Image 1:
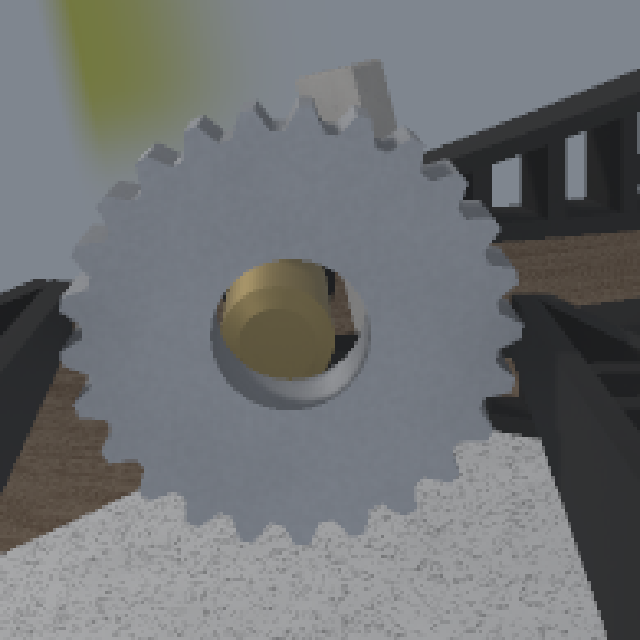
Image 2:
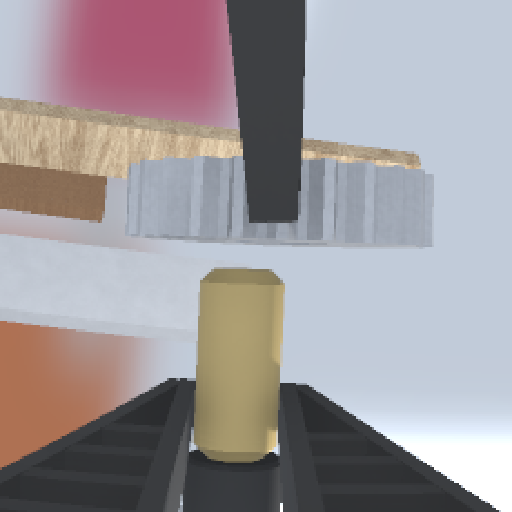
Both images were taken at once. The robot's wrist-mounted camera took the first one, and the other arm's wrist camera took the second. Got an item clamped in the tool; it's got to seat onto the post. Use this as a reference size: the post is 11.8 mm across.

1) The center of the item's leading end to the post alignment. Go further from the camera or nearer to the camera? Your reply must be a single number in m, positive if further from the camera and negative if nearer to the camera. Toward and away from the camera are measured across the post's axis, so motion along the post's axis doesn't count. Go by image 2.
+0.001
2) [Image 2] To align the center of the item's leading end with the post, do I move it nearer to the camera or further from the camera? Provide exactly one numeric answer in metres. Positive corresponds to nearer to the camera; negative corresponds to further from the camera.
-0.001
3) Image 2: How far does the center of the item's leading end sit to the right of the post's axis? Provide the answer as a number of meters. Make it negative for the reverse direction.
+0.005
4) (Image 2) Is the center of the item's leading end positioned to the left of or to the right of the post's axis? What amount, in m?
right, 0.005 m
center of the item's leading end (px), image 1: (291,310)
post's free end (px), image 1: (277,345)
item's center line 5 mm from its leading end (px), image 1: (290,323)
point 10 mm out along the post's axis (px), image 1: (276,375)
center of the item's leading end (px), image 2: (278,243)
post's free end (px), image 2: (243,269)
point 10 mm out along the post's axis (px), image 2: (245,197)
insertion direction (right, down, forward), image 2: [-0.04, 0.98, -0.17]
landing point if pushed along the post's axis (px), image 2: (277,270)
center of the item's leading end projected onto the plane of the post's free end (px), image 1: (290,300)
